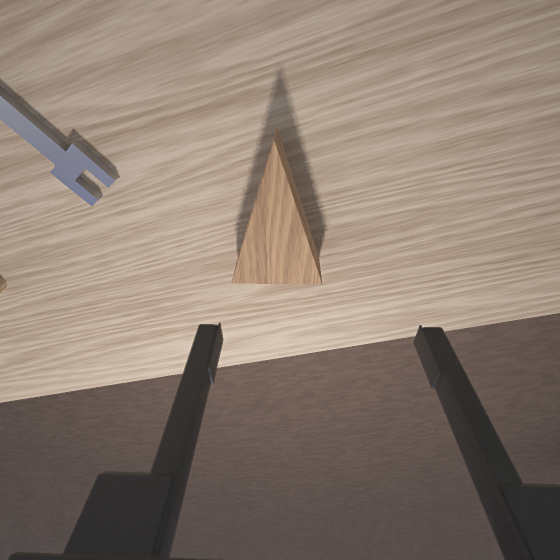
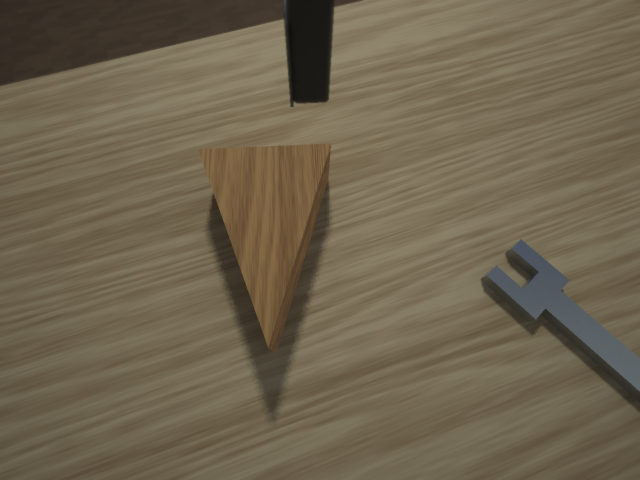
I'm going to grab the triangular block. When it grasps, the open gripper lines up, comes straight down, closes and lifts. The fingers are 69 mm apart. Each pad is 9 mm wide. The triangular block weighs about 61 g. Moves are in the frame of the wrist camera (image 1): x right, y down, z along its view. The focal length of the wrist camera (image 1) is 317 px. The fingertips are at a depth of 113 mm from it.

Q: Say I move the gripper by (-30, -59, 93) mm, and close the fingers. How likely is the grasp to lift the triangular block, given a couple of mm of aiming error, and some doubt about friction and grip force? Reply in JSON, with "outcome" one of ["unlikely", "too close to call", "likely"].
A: {"outcome": "too close to call"}
